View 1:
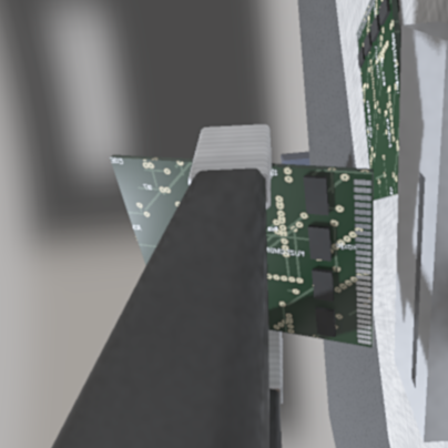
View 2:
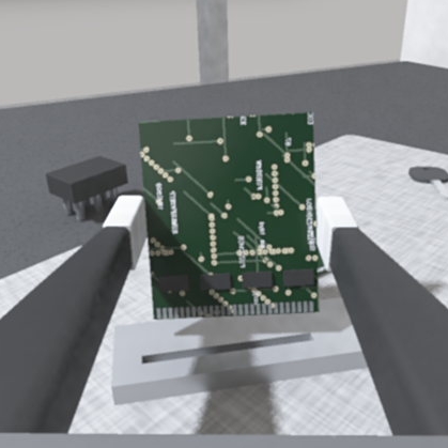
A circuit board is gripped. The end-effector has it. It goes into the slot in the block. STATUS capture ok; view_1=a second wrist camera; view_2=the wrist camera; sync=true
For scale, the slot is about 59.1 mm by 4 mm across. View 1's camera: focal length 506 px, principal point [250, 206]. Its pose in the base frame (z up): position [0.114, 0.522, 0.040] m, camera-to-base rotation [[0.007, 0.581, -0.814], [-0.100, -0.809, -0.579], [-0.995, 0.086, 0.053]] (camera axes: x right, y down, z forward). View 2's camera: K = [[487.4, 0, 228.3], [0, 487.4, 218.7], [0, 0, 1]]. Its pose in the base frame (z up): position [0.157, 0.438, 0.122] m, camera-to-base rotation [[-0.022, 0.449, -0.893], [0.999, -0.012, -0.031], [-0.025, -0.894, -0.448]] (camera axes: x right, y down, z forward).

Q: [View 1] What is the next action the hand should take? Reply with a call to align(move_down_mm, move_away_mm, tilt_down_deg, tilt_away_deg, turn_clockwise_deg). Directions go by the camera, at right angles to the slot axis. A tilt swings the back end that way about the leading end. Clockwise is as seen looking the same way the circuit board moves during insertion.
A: align(5.7, -2.1, 12, -16, -10)
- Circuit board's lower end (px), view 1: [373, 269]
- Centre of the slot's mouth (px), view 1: [417, 289]
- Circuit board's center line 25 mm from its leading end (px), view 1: [276, 257]
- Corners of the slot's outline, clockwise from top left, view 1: [419, 171], [425, 177], [415, 389], [411, 378]
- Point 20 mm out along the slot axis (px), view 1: [333, 296]
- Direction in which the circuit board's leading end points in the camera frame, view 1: [0.94, 0.08, -0.34]
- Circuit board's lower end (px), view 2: [236, 315]
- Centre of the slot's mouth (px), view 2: [229, 347]
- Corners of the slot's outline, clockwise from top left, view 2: [141, 355], [310, 332], [314, 340], [141, 364]
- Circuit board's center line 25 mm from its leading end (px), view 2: [232, 243]
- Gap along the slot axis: 9 mm
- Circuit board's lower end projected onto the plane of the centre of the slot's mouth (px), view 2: [236, 337]
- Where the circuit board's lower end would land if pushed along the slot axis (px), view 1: [412, 266]
